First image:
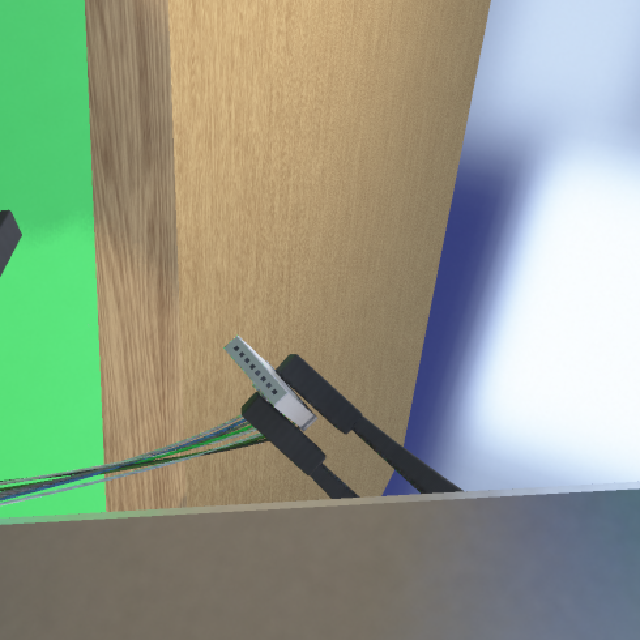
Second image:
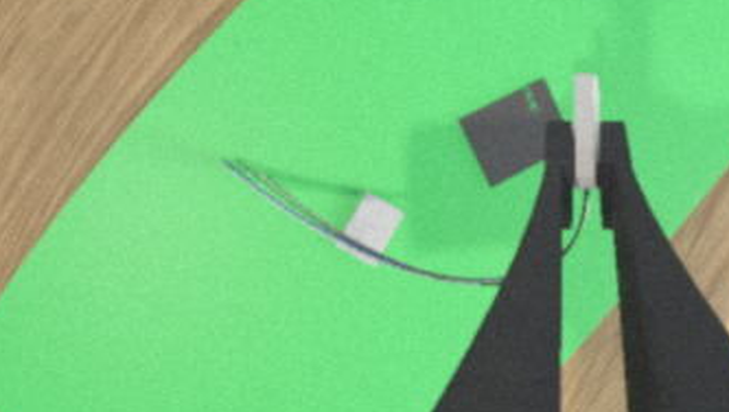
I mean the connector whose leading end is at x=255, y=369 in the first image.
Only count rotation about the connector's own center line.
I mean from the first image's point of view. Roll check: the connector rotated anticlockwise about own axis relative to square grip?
No

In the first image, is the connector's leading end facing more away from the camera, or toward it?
Toward

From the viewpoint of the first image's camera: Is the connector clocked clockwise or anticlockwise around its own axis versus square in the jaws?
Clockwise
